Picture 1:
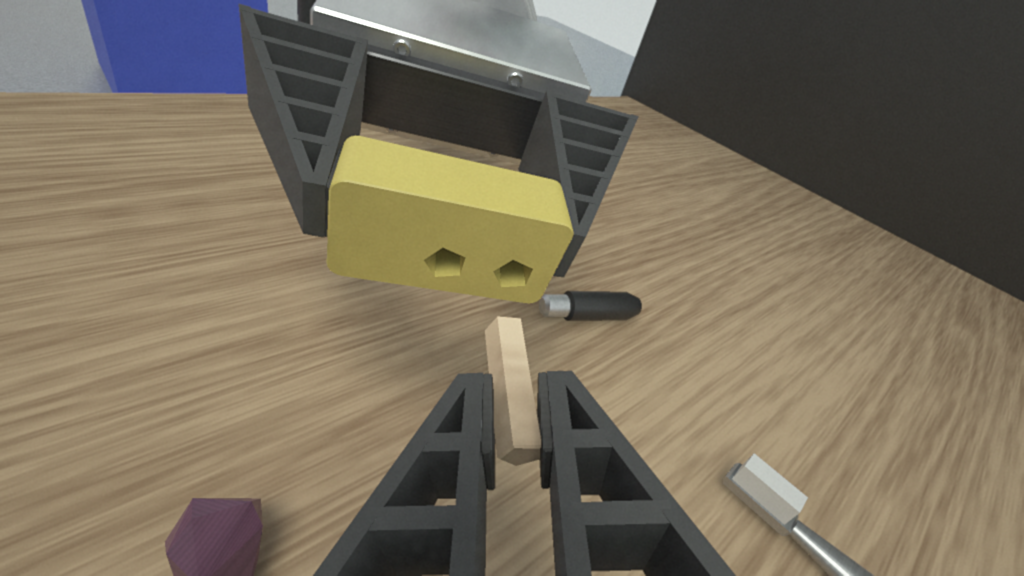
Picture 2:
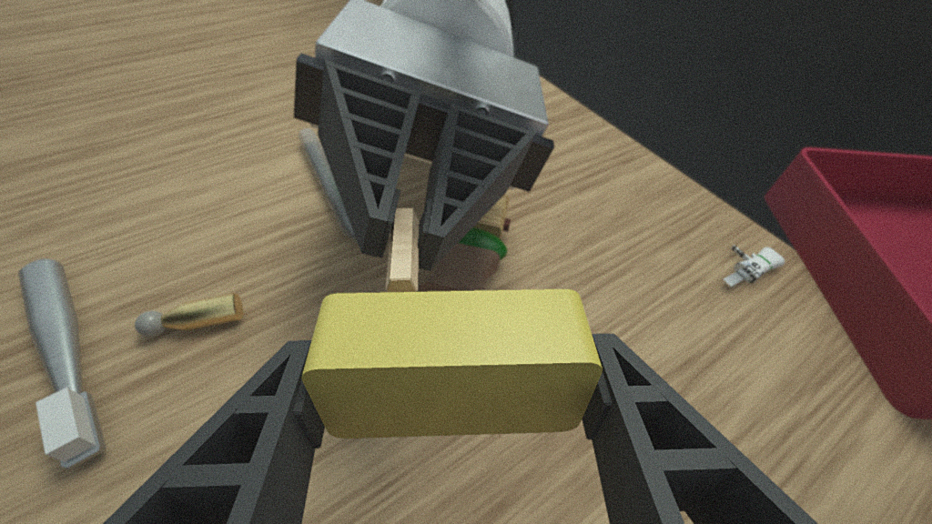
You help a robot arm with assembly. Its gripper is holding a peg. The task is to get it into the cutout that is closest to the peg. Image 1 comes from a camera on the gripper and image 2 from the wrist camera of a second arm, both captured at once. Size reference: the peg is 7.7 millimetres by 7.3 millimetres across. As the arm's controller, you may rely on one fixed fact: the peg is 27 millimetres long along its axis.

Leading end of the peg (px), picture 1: [504, 326]
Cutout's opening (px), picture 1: [513, 274]
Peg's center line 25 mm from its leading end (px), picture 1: [520, 445]
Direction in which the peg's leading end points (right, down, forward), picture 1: [-0.11, -0.72, 0.68]
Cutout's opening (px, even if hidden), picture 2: [380, 344]
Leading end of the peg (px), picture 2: [401, 288]
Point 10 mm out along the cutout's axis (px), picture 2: [385, 307]
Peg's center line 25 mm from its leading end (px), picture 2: [404, 221]
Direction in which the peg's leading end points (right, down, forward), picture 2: [0.07, 0.71, -0.70]
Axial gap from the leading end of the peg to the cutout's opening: 15.6 mm
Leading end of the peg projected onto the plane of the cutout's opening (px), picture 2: [395, 343]
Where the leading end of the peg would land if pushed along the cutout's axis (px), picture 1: [499, 272]

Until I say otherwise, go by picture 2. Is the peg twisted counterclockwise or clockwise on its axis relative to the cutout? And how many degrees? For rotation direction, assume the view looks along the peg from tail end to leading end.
Counterclockwise, 20 deg

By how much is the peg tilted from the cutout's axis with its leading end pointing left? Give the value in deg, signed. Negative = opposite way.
-2

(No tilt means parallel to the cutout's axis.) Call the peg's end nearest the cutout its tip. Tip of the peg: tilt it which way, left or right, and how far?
2° to the left

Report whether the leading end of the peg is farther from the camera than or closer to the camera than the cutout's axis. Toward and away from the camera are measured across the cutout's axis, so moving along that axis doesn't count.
Closer

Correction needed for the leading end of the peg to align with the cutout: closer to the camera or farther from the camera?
Farther
